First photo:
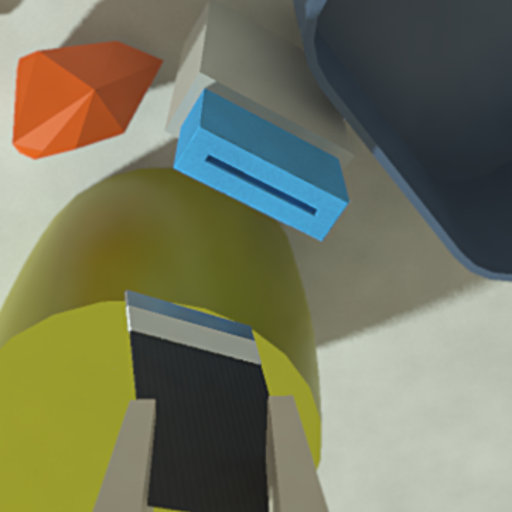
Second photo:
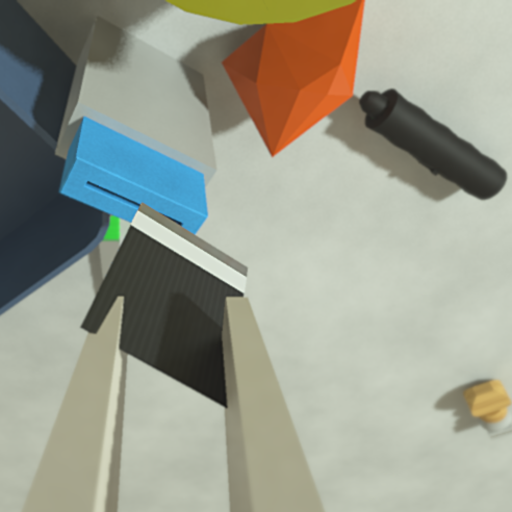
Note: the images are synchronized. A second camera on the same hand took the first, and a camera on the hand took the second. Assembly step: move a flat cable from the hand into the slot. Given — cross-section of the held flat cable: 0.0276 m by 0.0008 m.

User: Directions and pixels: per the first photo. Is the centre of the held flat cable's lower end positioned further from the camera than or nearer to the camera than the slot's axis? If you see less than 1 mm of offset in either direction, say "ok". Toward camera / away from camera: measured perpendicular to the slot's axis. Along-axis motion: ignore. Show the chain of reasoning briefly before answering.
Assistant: The first photo: tip at (190, 310), slot at (263, 185)
The second photo: tip at (195, 236), slot at (135, 205)
Let g be the gap along the axis, d the offset away from the first photo's camera, and s the offset to the right in the first photo
s ≈ -14.3 mm
In the first photo it looks 22.9 mm out along the axis: 0.47 g + 0.88 d + 0.08 s = 22.9
In the second photo it looks 6.0 mm out along the axis: 0.56 g - 0.83 d + 0.06 s = 6.0
Solving: g = 29.4 mm, d = 11.6 mm
Answer: Further
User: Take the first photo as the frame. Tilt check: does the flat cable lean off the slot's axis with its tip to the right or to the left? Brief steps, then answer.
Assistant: Tip at (190, 310)
30 mm back along its center line: (216, 443)
If it were straight, that would be at (178, 429)
The difference has a component of 37.8 px to the right
At about 6.35 px/mm, that's 37.8 / 6.35 = 6.0 mm
Its back end leans asin(6.0 / 30) = 12° that way, so its tip points to the left
Answer: Left
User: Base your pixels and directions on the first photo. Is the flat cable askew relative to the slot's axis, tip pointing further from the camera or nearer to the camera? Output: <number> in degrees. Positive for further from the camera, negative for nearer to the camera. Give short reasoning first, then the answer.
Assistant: If it were straight, the flat cable would be seen about 37° from end-on
It's seen about 45° from end-on
Its back end leans 45 - 37 = 8° further from the camera, so its tip points nearer to the camera
Answer: -8
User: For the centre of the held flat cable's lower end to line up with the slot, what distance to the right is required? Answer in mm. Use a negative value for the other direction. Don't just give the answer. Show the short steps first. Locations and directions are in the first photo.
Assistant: Tip at (190, 310), slot at (263, 185)
Gap along the axis ≈ 29.3 mm
Pushed straight in, it lands at (198, 229)
Its miss has a component of 63.7 px to the left
Scale that way ≈ 4.45 px/mm
Offset = 63.7 / 4.45 = 14.3 mm
Answer: 14.3
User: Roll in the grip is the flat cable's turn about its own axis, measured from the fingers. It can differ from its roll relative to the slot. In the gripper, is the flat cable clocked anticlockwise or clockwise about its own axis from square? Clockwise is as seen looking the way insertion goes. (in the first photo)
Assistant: Clockwise
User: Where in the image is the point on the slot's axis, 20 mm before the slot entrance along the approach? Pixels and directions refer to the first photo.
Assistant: (265, 233)
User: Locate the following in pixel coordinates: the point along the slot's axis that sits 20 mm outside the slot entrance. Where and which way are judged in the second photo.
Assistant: (133, 251)
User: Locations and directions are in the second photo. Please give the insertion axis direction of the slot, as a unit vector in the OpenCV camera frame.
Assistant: [-0.03, -0.70, 0.71]
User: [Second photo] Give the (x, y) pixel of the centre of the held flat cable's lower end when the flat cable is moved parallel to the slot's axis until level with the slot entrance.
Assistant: (189, 167)
